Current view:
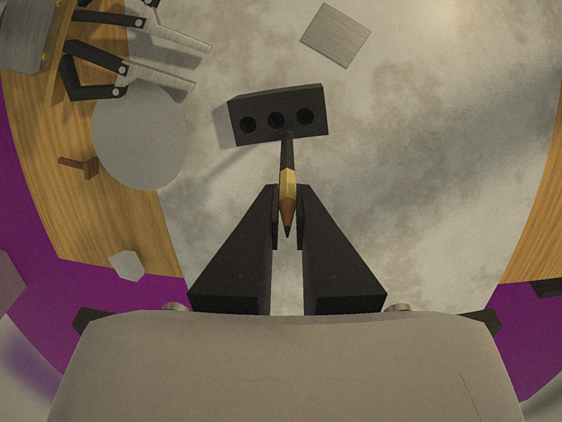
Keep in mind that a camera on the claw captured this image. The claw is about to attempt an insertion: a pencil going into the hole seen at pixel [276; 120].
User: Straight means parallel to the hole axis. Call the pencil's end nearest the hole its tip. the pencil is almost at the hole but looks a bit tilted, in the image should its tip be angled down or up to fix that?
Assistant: its tip should be angled down.
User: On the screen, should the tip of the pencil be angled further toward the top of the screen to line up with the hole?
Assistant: No
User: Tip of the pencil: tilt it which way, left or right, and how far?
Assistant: 4° to the right
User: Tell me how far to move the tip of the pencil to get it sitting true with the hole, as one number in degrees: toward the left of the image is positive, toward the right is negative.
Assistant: -4°
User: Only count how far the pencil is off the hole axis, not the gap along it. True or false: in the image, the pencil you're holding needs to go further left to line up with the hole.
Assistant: True
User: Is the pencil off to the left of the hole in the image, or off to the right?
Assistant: It's off to the right.
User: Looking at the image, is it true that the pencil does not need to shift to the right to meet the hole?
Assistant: Yes
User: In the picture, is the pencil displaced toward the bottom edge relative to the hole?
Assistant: Yes
